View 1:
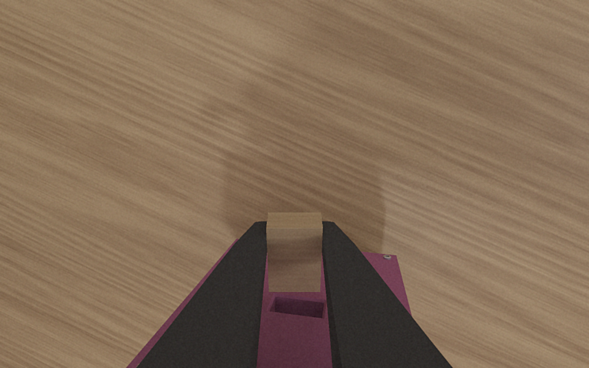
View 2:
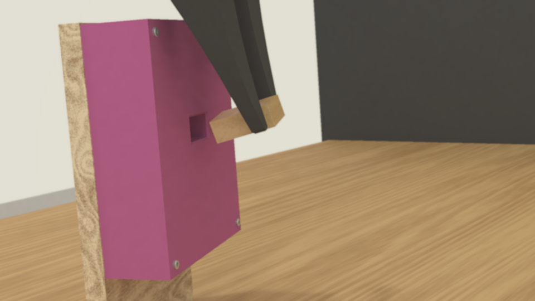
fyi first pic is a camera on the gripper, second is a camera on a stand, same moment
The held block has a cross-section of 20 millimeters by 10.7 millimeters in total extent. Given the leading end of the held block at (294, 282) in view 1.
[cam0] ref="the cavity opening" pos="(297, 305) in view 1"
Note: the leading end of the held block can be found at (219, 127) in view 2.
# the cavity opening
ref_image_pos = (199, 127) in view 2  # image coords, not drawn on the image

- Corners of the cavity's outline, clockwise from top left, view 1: (275, 294), (324, 300), (322, 316), (269, 309)
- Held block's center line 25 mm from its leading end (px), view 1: (294, 230)
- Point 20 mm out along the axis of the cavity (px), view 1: (299, 259)
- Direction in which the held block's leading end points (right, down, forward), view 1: [0.00, 0.89, 0.45]
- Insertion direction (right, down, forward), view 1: [-0.04, 0.97, 0.23]
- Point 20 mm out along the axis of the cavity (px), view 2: (238, 126)
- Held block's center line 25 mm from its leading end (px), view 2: (267, 113)
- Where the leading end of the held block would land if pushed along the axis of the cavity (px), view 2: (200, 127)
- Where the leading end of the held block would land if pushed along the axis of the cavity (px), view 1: (293, 304)

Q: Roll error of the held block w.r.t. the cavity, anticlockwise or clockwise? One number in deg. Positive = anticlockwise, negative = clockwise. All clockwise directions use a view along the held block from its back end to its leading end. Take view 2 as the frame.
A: +10

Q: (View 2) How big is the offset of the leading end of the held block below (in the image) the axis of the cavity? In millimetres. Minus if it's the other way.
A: +0.2

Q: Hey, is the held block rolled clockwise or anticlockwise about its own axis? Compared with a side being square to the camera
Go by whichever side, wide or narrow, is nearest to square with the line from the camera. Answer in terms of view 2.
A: Anticlockwise

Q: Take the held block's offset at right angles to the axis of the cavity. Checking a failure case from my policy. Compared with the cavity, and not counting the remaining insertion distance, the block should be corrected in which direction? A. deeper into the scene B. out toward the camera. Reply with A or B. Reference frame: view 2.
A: B

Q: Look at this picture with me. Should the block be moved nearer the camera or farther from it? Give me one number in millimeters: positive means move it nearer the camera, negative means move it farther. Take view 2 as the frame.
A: +1.8 mm

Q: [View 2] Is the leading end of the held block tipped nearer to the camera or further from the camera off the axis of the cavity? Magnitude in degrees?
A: Further, 1°
